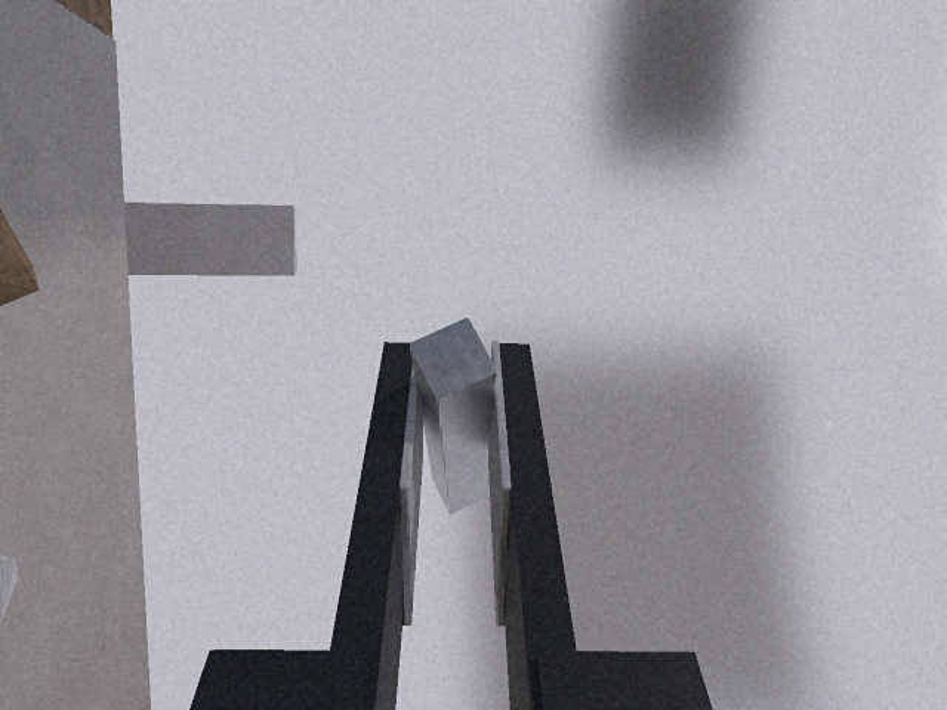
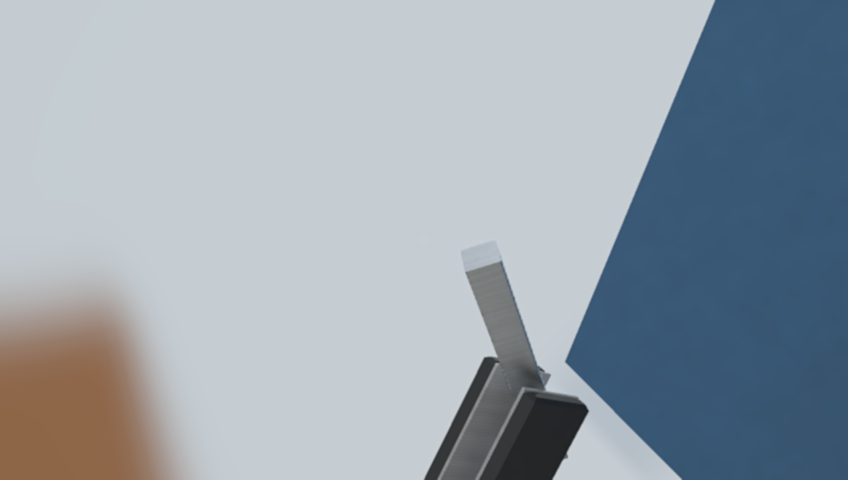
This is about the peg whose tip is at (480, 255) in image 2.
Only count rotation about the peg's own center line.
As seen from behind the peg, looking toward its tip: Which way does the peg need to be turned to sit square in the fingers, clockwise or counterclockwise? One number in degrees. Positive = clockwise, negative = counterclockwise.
27
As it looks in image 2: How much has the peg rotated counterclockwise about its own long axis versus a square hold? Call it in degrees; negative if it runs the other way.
-27
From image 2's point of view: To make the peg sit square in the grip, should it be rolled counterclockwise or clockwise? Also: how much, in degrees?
Counterclockwise, 27 degrees
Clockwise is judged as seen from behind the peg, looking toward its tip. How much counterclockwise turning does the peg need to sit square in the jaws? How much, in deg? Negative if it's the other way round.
-27
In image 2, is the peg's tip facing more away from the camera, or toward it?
Toward
